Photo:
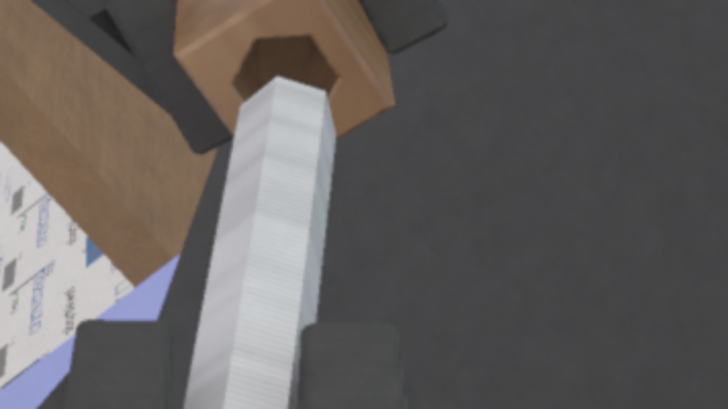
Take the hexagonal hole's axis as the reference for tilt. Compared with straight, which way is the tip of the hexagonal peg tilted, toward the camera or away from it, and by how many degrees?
Toward the camera, 4°

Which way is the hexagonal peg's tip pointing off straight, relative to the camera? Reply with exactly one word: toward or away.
toward

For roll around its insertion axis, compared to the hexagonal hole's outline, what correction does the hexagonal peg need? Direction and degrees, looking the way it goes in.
Counterclockwise 20°

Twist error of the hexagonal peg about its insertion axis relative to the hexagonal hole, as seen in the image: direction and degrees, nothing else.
clockwise 20°

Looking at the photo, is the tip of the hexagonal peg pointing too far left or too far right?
It's pointing too far right.

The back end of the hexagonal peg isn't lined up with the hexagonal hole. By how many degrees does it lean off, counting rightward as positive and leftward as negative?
-6°
